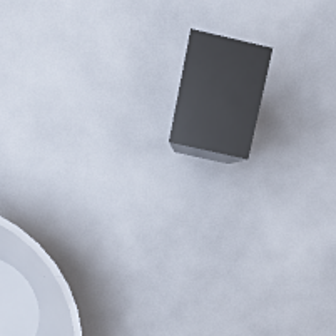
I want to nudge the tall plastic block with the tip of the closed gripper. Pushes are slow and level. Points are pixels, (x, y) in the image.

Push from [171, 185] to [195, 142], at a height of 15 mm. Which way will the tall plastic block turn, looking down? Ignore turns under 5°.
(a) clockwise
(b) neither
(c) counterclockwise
b
